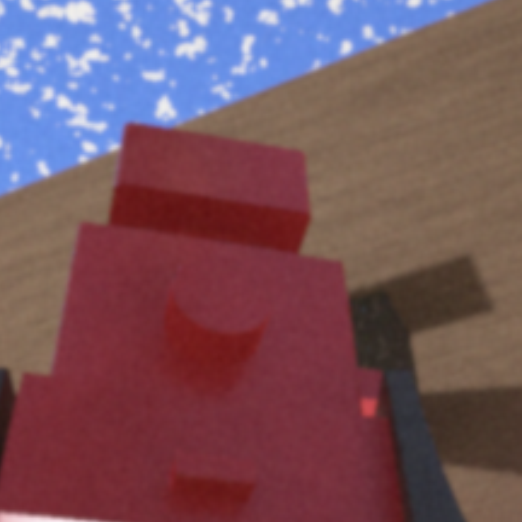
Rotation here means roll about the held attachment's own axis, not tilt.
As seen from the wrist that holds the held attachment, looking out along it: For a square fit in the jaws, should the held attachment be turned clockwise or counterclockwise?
Counterclockwise
